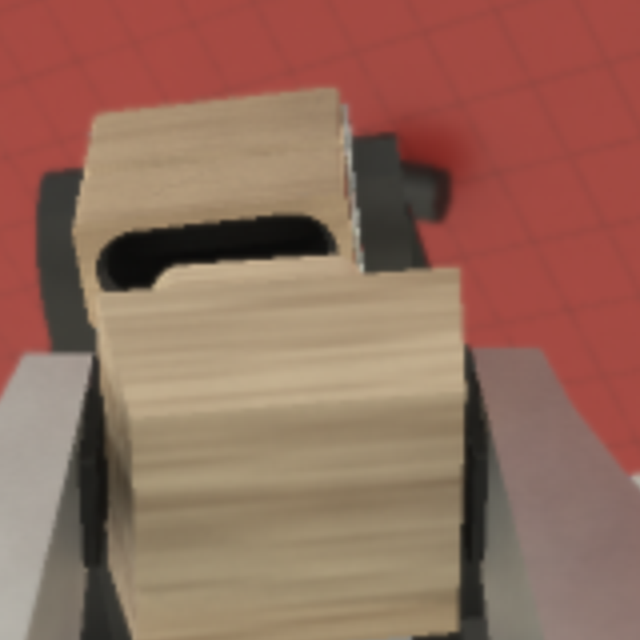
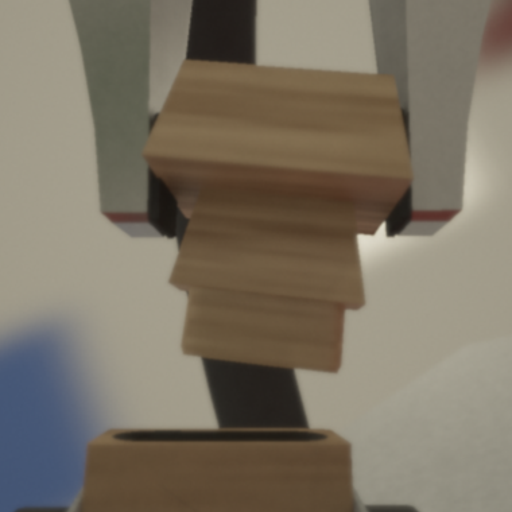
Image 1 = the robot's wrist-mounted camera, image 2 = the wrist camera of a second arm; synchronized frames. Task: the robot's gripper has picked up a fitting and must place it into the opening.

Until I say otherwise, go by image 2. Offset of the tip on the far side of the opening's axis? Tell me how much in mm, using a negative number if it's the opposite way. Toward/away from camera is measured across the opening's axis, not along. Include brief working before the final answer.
Image 2: tip at (259, 364), opening at (221, 435)
Image 1: tip at (256, 281), opening at (216, 262)
Let g be the gap along the axis, d the offset away from image 2's camera, and s the offset to the right in image 2
s ≈ 4.3 mm
In image 2 it looks 7.8 mm out along the axis: 0.99 g + 0.13 d = 7.8
In image 1 it looks 1.6 mm out along the axis: 0.55 g - 0.83 d - 0.12 s = 1.6
Solving: g = 7.6 mm, d = 2.5 mm
Final answer: 2.5
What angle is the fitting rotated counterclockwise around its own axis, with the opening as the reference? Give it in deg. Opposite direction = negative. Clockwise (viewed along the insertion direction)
-7
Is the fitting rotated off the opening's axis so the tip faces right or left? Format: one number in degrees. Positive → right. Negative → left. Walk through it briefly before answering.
Tip at (259, 364)
30 mm back along its center line: (284, 135)
If it were straight, that would be at (260, 133)
The difference has a component of 23.6 px right
At about 7.31 px/mm, that's 23.6 / 7.31 = 3.2 mm
Its back end leans asin(3.2 / 30) = 6° that way, so its tip points left
Final answer: -6
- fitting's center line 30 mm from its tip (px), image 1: (294, 496)
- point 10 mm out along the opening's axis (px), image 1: (213, 322)
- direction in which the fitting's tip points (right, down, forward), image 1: [-0.13, -0.33, 0.94]
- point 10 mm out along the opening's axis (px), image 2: (223, 342)
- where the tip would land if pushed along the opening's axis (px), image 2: (258, 432)
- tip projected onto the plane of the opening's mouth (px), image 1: (257, 236)
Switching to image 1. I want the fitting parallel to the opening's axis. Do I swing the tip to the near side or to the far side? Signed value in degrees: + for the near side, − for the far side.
1
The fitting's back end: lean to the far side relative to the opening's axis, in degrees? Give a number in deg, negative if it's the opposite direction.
-1
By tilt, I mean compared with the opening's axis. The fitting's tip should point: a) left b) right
b
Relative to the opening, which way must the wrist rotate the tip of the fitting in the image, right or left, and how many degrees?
Right, 6 degrees
